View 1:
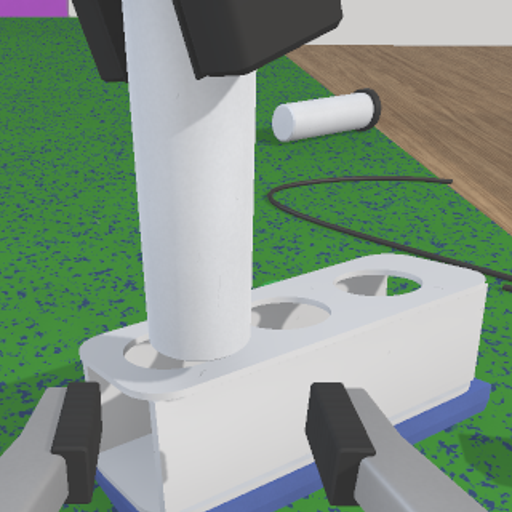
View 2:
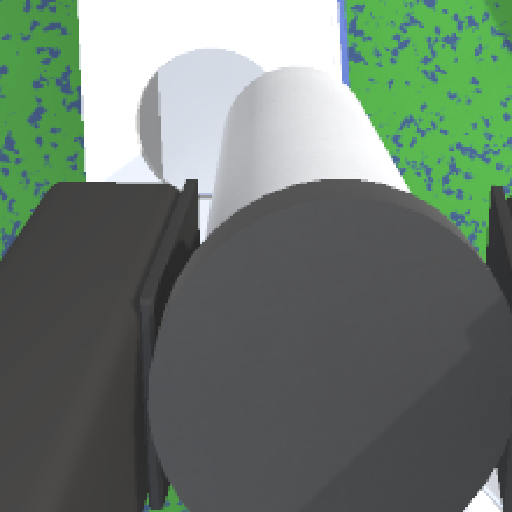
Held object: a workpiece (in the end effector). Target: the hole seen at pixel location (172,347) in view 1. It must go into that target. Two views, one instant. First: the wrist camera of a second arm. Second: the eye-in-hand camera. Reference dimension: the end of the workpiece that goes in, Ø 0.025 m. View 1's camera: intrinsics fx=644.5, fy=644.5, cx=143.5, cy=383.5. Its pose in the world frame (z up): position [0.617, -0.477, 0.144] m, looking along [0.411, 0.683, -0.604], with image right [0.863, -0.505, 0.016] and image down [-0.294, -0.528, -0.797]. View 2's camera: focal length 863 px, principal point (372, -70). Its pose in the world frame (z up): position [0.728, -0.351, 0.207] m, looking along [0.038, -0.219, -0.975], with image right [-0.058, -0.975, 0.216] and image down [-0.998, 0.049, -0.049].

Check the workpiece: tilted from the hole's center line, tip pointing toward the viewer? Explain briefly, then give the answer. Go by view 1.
If it were straight, the workpiece would be seen about 67° from end-on
It's seen about 60° from end-on
Its rear end leans 67 - 60 = 7° toward the viewer, so its tip points away from the viewer
So: No

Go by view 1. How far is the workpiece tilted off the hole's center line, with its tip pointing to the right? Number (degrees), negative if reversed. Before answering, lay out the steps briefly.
Tip at (199, 337)
50 mm back along its center line: (193, 126)
If it were straight, that would be at (186, 121)
The difference has a component of 5.5 px to the right
At about 4.81 px/mm, that's 5.5 / 4.81 = 1.1 mm
Its rear end leans asin(1.1 / 50) = 1° that way, so its tip points to the left
So: -1

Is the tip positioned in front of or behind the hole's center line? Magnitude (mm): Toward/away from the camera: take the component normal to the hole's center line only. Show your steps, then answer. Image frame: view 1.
View 1: tip at (199, 337), hole at (172, 347)
View 2: tip at (295, 137), hole at (210, 123)
Let g be the gap along the axis, d the offset away from view 1's camera, and s the offset to the right in view 1
s ≈ 7.1 mm
In view 1 it looks 2.0 mm out along the axis: 0.92 g + 0.4 d - 0.01 s = 2.0
In view 2 it looks 12.2 mm across the axis (right is positive): -0.96 d - 0.29 s = 12.2
Solving: g = 8.7 mm, d = -14.9 mm
So: 14.9 mm in front

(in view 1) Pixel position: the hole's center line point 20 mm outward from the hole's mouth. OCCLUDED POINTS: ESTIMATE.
(167, 277)

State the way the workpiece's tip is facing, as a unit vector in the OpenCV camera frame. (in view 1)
[0.07, 0.82, 0.56]

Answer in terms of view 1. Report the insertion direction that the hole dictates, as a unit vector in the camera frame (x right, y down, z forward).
[0.09, 0.89, 0.44]

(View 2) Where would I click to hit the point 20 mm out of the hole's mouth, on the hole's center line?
(187, 146)

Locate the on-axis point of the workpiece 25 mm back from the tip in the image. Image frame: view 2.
(303, 179)

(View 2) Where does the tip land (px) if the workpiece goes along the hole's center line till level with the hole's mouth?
(299, 127)

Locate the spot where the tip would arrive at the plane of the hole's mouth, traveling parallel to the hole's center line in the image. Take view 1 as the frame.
(201, 368)

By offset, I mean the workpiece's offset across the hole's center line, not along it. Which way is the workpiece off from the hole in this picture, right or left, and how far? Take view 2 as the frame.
Right, 16.4 mm
